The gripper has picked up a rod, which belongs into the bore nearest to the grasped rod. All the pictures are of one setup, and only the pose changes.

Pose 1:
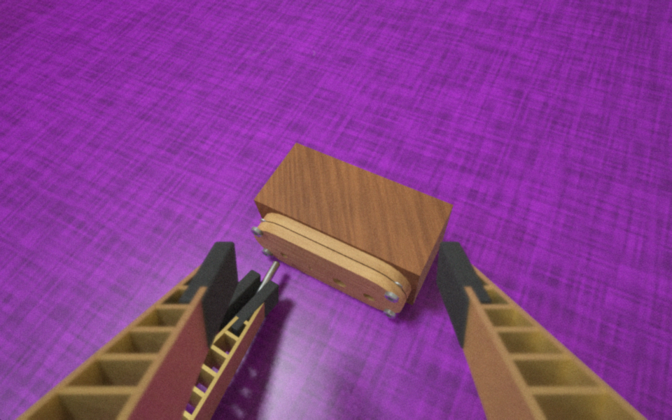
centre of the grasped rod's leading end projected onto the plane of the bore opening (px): (281, 255)
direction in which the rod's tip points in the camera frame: [0.41, -0.75, 0.51]

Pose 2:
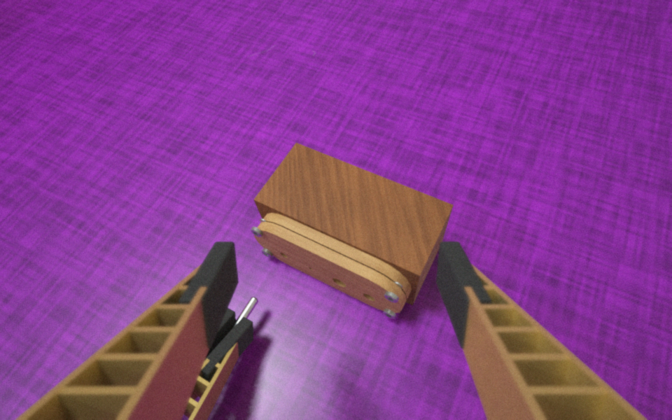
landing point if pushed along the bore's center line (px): (283, 255)
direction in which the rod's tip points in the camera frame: [0.47, -0.76, 0.44]

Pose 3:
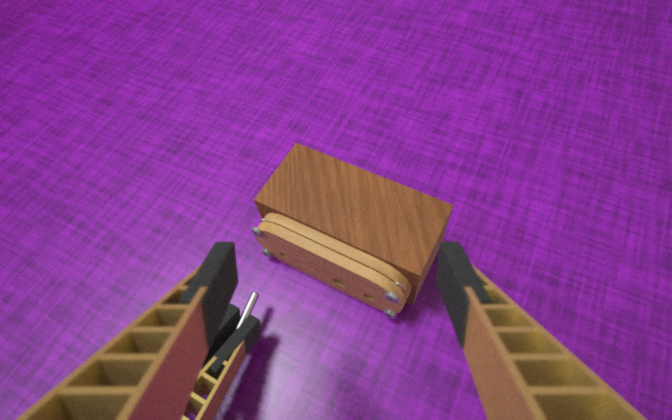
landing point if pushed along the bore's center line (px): (281, 253)
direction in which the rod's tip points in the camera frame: [0.33, -0.82, 0.47]

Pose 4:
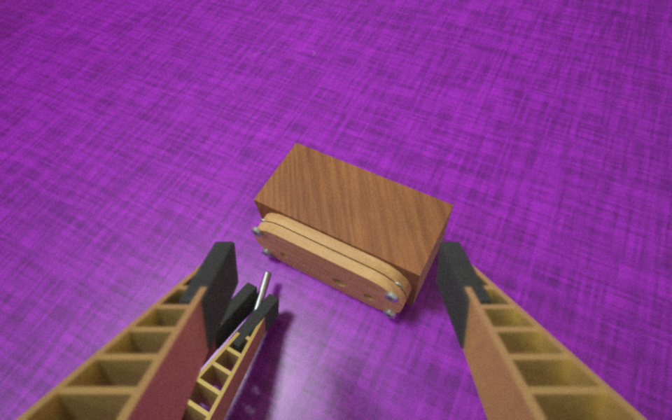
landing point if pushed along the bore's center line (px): (279, 254)
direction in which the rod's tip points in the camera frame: [0.18, -0.83, 0.52]

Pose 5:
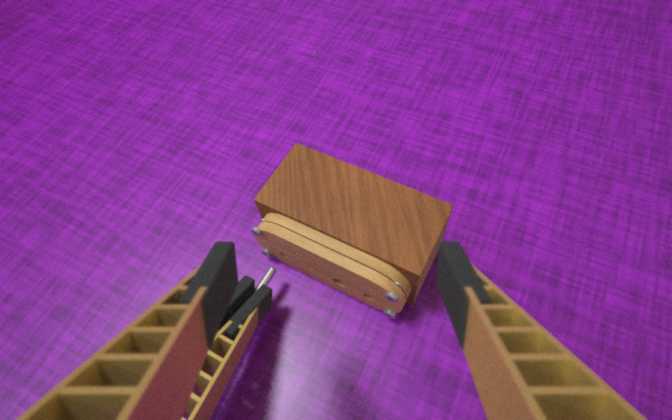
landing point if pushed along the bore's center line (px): (282, 254)
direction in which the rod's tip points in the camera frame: [0.47, -0.75, 0.47]

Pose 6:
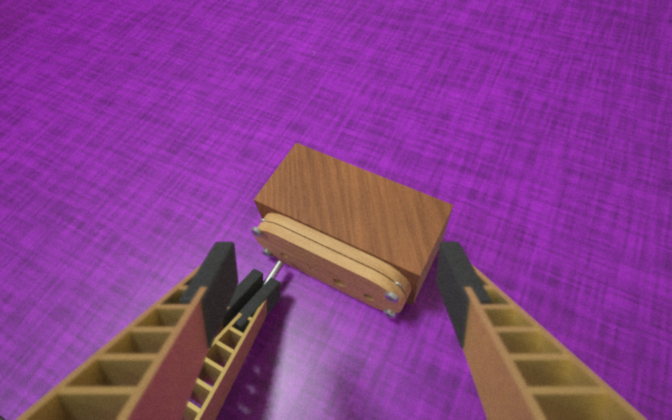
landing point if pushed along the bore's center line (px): (284, 257)
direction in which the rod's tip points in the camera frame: [0.48, -0.76, 0.44]

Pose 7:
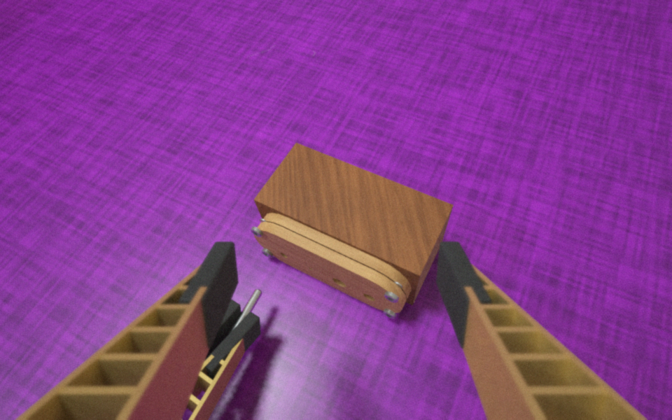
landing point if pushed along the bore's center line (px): (283, 253)
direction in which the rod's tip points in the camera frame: [0.39, -0.73, 0.56]

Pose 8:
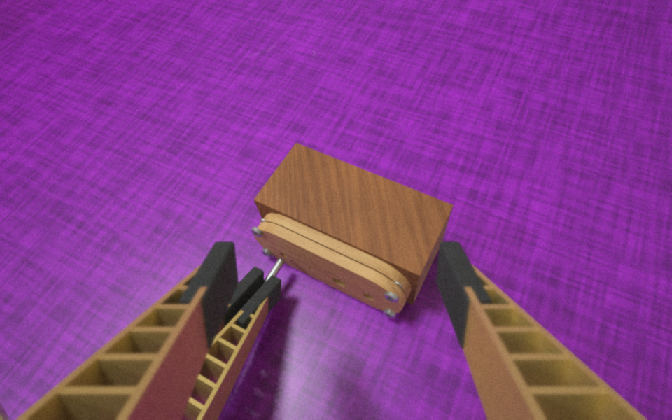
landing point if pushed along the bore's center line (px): (284, 255)
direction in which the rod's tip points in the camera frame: [0.47, -0.77, 0.44]
